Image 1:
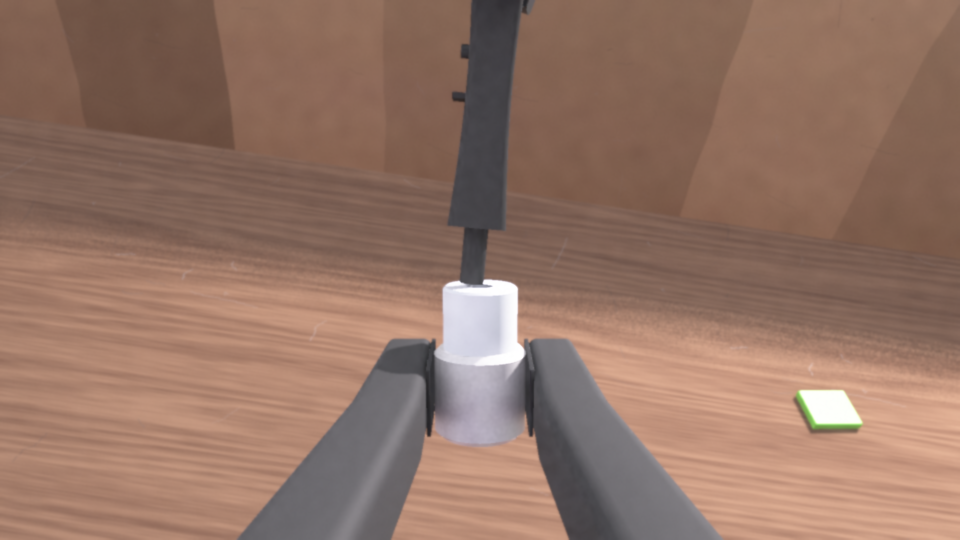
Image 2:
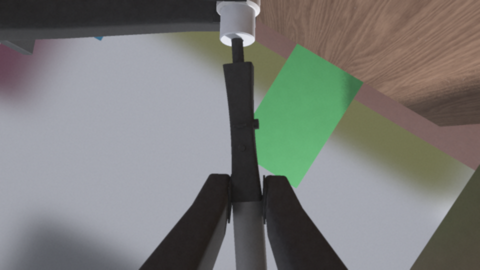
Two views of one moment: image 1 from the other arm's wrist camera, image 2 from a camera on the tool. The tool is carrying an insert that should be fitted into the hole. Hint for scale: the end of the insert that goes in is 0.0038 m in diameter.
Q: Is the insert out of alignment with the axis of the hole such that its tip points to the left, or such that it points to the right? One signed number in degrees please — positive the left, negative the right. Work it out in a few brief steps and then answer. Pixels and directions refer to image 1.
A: Tip at [471, 283]
30 mm back along its center line: [488, 91]
If it were straight, that would be at [471, 88]
The difference has a component of 17.9 px to the right
At about 6.54 px/mm, that's 17.9 / 6.54 = 2.7 mm
Its tail end leans asin(2.7 / 30) = 5° that way, so its tip points to the left
Final answer: 5
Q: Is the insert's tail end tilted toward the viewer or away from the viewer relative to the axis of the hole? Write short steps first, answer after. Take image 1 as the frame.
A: If it were straight, the insert would be seen about 80° from end-on
It's seen about 85° from end-on
Its tail end leans 85 - 80 = 5° away from the viewer, so its tip points toward the viewer
Final answer: Away
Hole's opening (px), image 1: [479, 286]
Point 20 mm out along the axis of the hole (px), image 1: [479, 157]
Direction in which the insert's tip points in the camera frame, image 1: [-0.09, 0.99, 0.08]
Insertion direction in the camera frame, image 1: [0.00, 0.99, 0.15]
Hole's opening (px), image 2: [237, 40]
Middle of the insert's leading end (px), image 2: [237, 39]
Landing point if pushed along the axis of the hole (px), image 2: [237, 38]
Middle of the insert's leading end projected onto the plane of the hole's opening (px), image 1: [471, 285]
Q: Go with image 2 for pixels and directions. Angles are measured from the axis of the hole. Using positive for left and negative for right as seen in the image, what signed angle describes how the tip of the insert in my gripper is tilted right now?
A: 5°
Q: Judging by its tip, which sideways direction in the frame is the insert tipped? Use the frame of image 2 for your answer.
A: Left
